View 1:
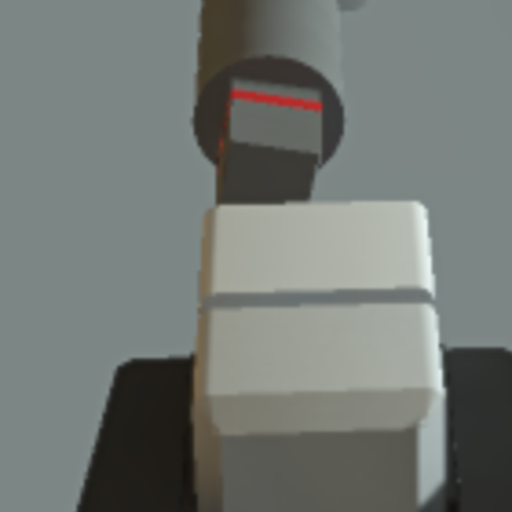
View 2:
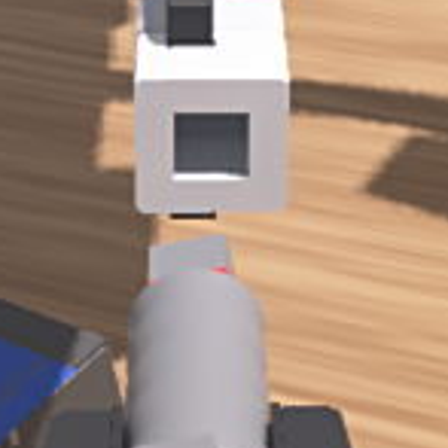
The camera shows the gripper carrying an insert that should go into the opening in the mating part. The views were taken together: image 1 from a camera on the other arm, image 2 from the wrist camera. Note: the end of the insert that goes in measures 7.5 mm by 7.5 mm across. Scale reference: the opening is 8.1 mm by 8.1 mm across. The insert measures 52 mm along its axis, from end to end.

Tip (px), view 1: (268, 184)
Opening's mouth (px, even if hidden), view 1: (316, 295)
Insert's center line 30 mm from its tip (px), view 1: (270, 10)
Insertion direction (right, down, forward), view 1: [0.08, 0.46, -0.89]
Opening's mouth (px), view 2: (211, 146)
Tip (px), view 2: (195, 270)
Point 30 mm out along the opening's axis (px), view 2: (215, 303)
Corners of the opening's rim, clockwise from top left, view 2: (172, 113), (250, 112), (249, 179), (173, 180)
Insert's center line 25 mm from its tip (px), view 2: (197, 424)
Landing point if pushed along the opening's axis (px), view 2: (195, 177)
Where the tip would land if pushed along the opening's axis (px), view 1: (266, 316)
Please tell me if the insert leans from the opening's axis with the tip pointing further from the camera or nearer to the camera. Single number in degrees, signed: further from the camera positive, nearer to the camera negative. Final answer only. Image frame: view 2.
0
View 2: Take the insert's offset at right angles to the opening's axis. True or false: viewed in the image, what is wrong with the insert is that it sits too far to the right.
False
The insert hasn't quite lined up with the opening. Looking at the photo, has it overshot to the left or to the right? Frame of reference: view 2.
It has overshot to the left.
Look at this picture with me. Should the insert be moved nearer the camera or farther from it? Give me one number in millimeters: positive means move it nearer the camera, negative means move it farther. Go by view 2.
+3.7 mm
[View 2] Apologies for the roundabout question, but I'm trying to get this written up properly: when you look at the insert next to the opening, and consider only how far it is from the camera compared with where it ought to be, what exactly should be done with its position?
Move it closer to the camera
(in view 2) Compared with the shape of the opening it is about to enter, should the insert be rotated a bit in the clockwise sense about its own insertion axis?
Yes
